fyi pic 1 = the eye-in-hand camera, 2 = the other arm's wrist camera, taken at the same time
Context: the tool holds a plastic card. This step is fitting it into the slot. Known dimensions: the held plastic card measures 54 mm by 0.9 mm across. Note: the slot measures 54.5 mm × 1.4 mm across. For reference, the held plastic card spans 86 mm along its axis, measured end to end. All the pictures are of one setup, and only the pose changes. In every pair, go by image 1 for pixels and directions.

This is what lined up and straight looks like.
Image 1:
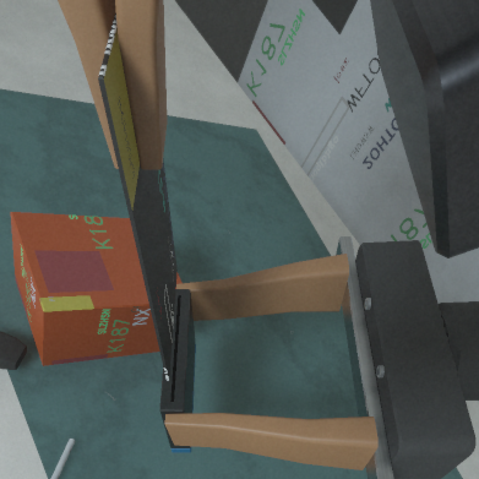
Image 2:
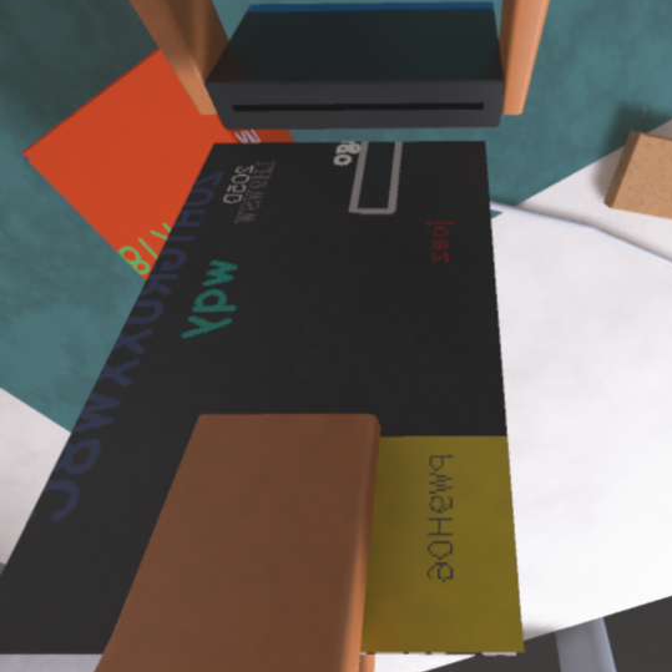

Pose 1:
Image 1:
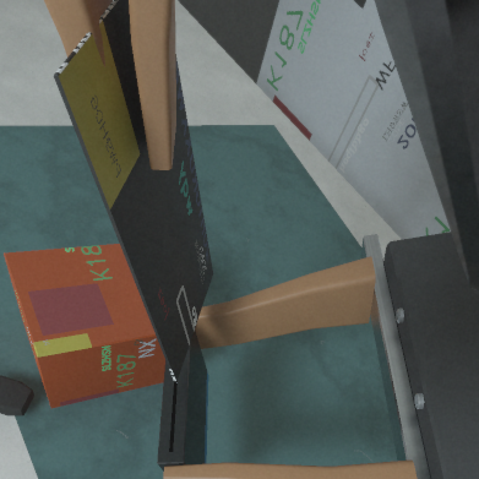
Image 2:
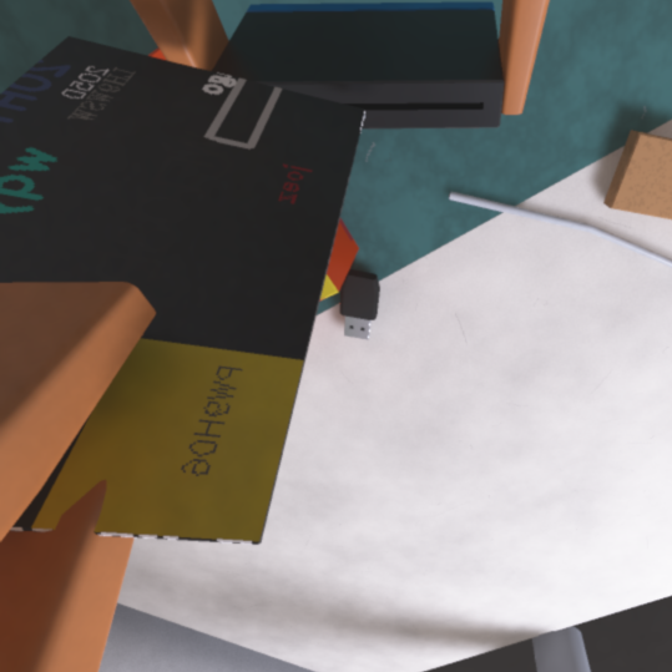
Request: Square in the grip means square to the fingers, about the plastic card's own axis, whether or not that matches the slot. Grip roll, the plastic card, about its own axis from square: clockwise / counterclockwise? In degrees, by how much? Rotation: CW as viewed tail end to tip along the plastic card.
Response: 13° clockwise
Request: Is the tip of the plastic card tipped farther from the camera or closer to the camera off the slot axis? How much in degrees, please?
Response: 1° closer

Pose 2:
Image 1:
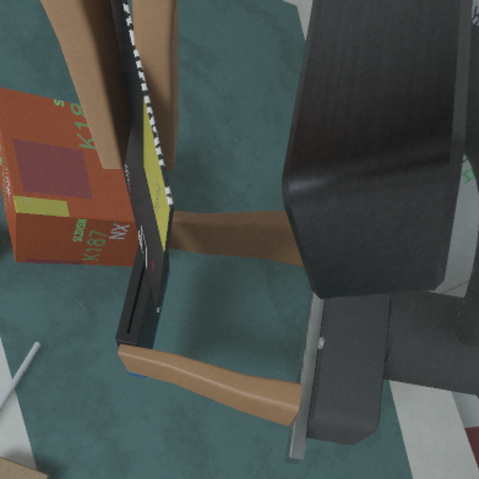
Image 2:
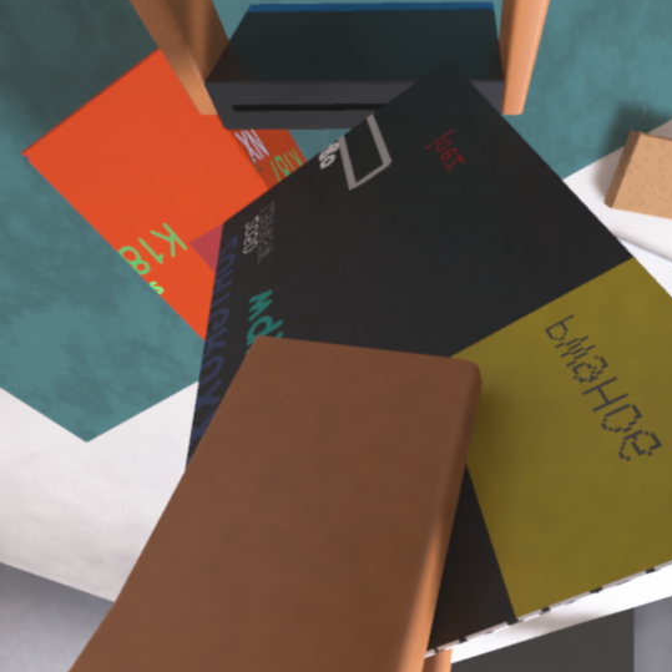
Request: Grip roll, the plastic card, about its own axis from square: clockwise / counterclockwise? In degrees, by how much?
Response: 13° counterclockwise
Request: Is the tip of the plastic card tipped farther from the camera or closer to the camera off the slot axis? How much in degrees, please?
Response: 17° farther

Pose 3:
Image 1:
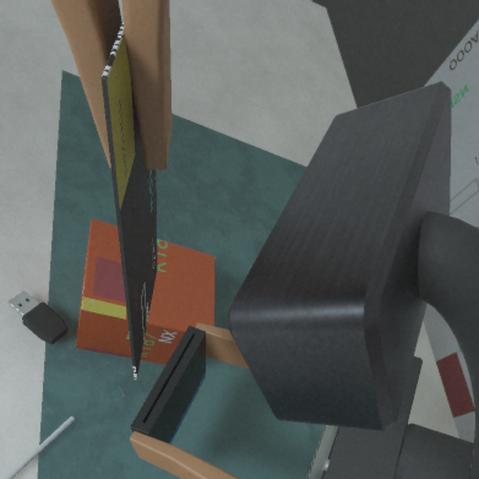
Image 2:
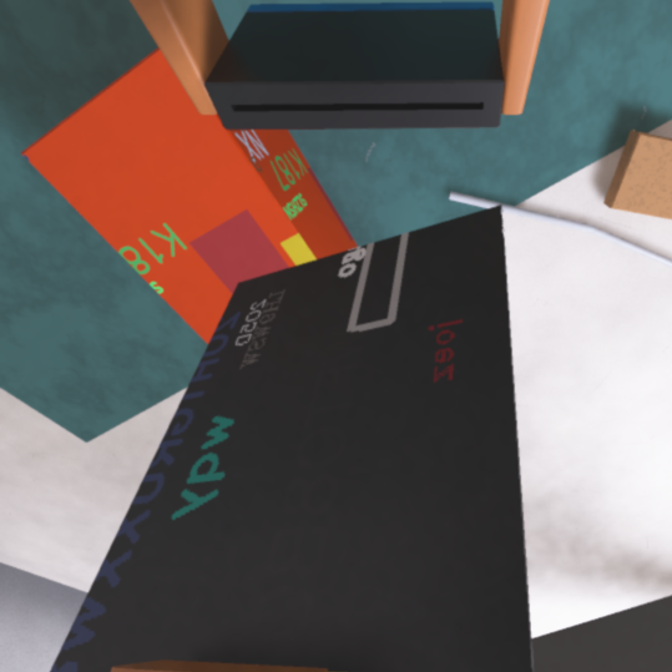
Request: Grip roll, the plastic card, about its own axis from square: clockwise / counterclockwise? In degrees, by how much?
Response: 3° clockwise
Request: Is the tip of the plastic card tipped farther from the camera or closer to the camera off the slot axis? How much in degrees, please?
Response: 1° farther
